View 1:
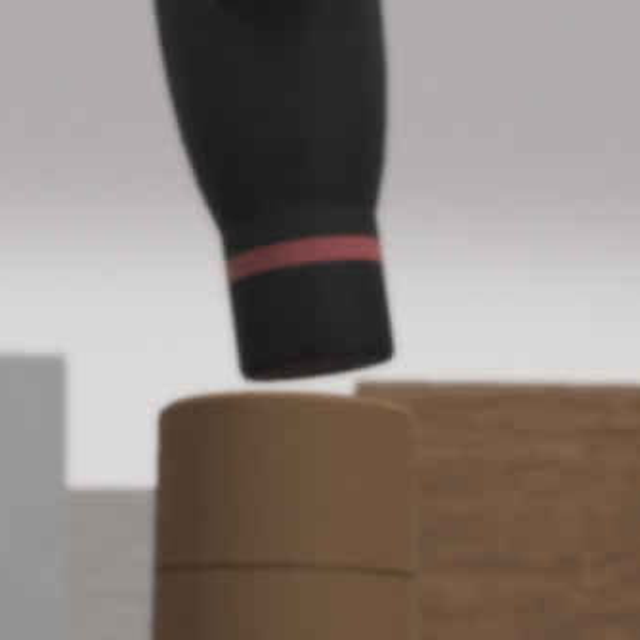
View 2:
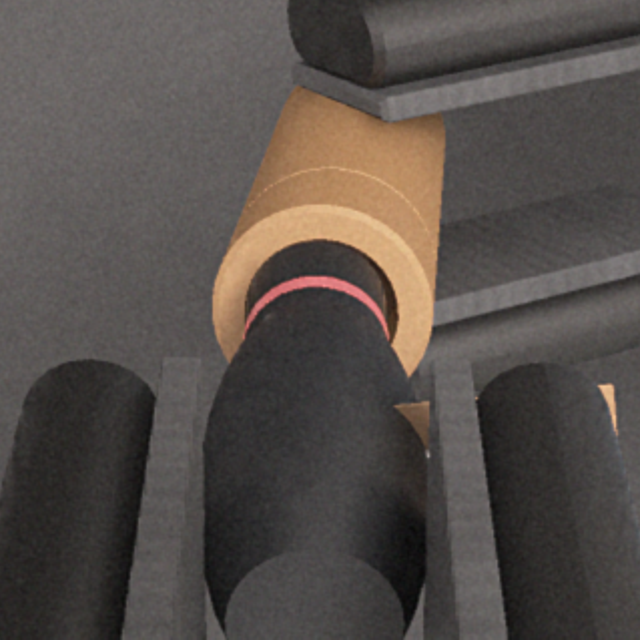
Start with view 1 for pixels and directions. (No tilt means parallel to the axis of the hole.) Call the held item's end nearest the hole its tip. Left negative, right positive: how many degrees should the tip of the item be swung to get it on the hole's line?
-9°
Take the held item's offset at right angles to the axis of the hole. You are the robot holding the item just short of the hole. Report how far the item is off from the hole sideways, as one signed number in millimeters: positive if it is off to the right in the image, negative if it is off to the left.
+1.6 mm
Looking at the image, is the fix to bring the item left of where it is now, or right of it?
The fix is to bring it left.
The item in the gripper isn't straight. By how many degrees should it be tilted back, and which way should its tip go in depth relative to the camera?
3°, tip toward the camera
